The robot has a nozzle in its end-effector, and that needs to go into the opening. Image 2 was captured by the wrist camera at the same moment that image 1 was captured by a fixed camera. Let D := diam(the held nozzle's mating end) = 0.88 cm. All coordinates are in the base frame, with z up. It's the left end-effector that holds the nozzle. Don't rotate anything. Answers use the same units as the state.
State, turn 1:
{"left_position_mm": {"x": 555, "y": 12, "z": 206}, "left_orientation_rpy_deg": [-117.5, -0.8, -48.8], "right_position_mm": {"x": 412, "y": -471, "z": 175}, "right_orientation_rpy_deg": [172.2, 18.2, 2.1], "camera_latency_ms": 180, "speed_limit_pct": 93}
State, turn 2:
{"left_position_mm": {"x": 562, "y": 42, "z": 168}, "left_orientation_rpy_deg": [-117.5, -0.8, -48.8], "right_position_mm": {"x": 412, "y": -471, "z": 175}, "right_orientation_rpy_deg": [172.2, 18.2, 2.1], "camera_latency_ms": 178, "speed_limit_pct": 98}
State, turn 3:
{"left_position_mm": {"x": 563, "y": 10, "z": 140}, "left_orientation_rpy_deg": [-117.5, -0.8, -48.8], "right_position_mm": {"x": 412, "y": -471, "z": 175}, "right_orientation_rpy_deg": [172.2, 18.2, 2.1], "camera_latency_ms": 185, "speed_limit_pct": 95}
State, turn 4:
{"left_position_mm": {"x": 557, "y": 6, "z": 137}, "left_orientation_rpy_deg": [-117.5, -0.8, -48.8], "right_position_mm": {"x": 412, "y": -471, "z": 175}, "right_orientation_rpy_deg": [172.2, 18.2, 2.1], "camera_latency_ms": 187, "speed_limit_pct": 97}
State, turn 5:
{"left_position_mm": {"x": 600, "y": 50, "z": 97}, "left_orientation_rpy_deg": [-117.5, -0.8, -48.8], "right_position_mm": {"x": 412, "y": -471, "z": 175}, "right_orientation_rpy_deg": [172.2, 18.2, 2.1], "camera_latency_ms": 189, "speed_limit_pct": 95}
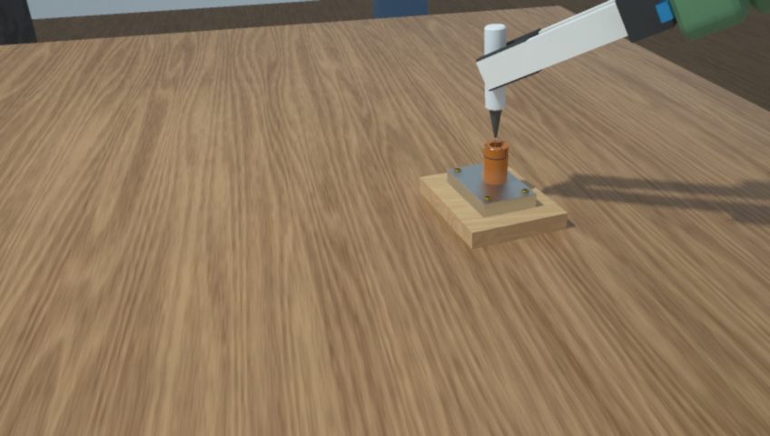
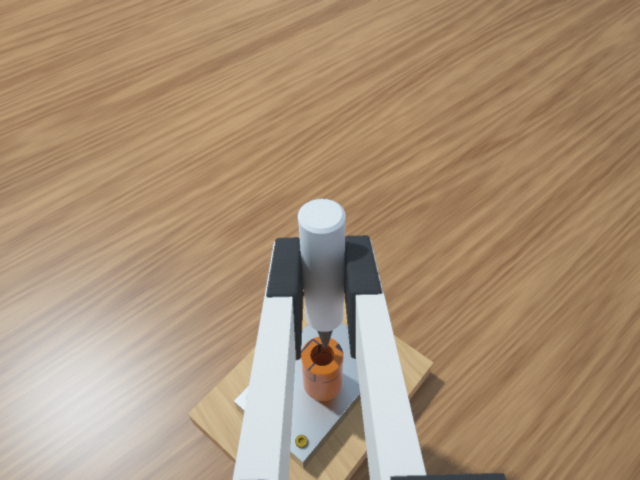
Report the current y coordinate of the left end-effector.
50
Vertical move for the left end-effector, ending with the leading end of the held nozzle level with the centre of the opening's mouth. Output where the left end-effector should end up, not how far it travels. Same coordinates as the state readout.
{"x": 600, "y": 50, "z": 93}
